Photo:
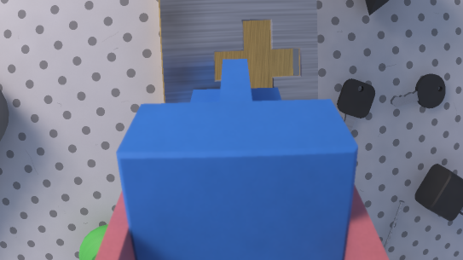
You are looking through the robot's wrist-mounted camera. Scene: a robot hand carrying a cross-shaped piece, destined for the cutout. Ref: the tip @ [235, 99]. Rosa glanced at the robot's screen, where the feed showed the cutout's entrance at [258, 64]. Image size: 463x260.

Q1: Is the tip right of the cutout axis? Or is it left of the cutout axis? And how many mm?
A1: Left, 11 mm
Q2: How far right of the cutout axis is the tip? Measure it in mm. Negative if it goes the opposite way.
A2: -11
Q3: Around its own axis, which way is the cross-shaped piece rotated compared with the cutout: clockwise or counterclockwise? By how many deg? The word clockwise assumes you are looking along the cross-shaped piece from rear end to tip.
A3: 0 deg
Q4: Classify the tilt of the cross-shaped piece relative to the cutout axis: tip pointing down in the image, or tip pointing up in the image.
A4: Up
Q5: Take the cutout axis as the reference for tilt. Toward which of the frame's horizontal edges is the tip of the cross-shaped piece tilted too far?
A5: Toward the top edge
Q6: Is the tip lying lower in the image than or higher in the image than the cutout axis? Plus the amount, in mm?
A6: Lower, 16 mm
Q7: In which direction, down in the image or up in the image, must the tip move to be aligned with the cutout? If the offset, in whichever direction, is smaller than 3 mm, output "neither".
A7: Up
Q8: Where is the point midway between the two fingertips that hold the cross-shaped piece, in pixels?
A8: [238, 211]
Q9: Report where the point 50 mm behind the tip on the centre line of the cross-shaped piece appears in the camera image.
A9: [237, 149]
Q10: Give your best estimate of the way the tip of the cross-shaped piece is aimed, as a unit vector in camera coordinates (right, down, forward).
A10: [-0.02, -0.34, 0.94]
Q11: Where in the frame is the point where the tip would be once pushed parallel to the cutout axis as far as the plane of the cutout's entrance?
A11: [234, 98]
